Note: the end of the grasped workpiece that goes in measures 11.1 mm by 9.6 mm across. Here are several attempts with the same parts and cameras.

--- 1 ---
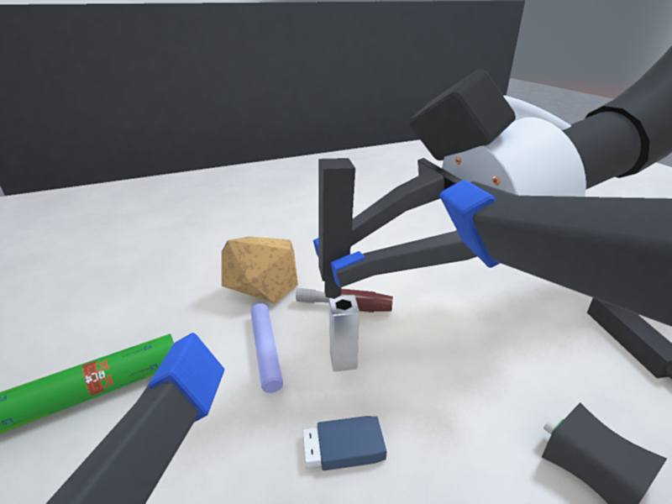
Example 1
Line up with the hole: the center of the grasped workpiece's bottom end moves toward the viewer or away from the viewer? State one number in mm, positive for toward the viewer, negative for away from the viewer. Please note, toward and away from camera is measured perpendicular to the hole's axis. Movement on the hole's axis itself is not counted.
1.1
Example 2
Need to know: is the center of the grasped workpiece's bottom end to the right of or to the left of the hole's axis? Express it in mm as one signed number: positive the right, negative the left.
-6.7
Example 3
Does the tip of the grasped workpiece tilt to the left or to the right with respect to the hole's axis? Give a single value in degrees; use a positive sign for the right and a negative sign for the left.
-2
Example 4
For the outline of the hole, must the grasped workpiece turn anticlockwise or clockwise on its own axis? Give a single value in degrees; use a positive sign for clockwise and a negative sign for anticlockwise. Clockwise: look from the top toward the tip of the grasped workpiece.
2
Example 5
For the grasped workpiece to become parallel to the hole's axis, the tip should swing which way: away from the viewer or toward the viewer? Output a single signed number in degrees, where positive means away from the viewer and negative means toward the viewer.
2

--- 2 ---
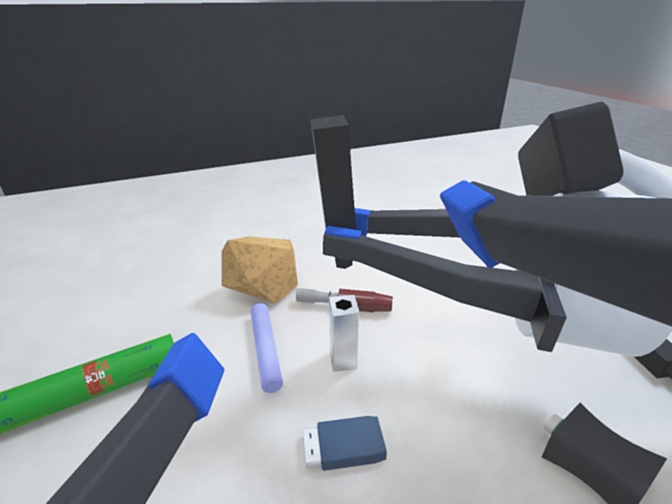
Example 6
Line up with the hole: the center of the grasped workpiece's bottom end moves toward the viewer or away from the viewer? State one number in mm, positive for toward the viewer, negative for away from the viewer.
-0.1
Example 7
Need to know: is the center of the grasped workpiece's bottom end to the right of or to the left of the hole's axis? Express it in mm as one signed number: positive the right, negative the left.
0.0
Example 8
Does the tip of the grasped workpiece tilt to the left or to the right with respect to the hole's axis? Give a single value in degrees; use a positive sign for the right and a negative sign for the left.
5
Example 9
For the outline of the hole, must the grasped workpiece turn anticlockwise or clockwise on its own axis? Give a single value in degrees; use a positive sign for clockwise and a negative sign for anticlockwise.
-1
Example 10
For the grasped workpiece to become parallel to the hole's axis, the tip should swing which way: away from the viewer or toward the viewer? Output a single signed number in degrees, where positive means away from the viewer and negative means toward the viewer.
-2

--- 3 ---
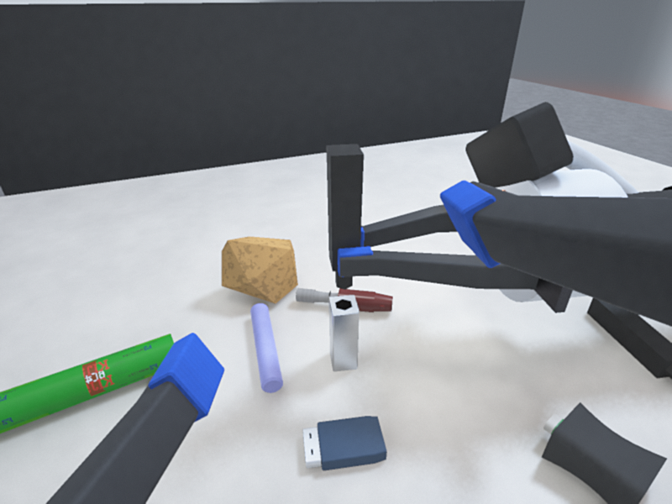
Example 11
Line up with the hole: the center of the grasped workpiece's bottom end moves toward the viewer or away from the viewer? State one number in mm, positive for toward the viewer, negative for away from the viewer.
0.0
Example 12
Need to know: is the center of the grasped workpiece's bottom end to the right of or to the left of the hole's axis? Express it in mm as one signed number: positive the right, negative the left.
0.0
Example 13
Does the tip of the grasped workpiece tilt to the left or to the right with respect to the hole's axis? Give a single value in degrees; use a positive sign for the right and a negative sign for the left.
0
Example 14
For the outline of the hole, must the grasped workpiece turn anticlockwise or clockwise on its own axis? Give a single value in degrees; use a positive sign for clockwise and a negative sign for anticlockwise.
0
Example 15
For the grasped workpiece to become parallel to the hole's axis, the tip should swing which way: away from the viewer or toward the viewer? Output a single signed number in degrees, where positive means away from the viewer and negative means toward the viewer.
0

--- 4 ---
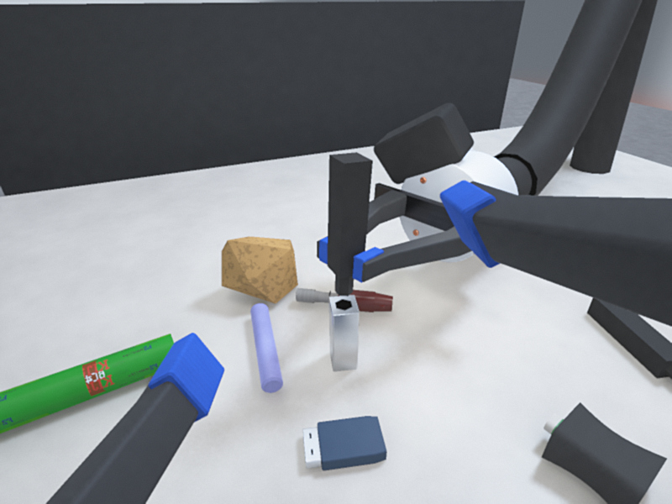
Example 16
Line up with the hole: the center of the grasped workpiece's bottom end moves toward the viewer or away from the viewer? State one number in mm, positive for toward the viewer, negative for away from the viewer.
-0.1
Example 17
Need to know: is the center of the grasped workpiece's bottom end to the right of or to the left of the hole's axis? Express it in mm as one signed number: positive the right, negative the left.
0.0
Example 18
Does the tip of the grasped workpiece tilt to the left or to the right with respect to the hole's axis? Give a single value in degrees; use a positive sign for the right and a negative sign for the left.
-2
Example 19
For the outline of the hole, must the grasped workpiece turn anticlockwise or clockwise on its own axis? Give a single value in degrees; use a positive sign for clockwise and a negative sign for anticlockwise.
18
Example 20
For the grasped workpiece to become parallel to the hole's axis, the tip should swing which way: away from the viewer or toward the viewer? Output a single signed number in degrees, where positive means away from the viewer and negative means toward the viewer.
3

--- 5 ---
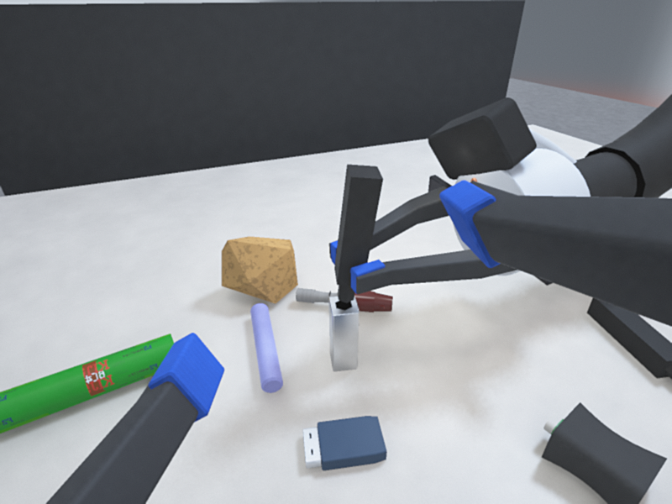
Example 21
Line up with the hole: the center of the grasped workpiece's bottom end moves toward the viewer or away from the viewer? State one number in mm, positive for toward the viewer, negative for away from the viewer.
1.1
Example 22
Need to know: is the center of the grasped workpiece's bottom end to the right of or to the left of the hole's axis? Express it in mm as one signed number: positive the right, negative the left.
1.0
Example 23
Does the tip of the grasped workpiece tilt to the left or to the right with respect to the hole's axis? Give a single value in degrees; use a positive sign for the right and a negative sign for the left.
-6
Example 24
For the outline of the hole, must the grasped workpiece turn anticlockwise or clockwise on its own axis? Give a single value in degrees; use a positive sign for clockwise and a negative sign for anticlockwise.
-3
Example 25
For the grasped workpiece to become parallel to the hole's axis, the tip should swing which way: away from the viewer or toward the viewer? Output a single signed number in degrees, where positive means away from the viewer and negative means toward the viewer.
-1
